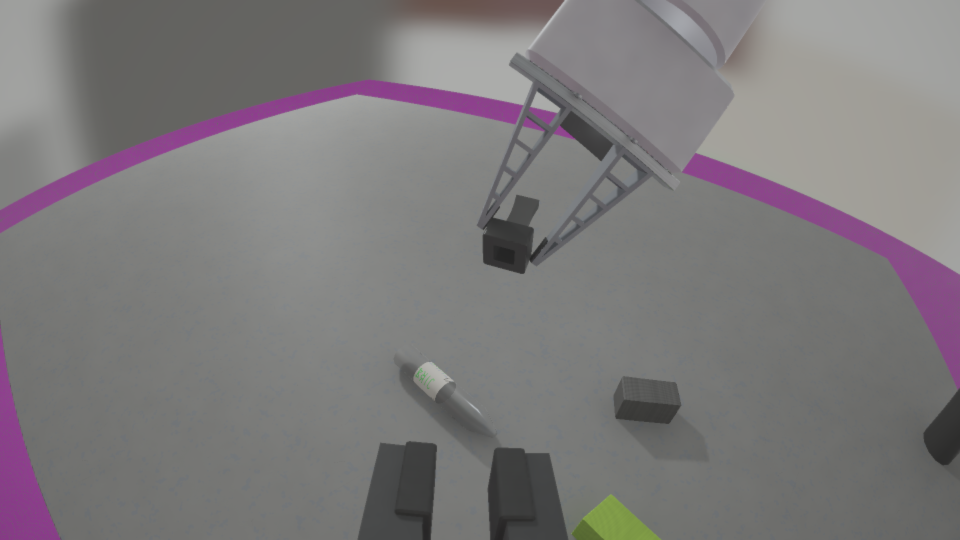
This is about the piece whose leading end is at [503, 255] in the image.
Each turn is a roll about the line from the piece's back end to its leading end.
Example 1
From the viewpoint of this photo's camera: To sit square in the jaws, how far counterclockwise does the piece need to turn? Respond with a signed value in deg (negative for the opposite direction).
-30
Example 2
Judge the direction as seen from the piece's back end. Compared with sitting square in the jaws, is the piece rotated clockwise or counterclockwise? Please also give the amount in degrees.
Clockwise, 30 degrees
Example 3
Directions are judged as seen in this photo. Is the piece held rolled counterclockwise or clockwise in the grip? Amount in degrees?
Counterclockwise, 30 degrees
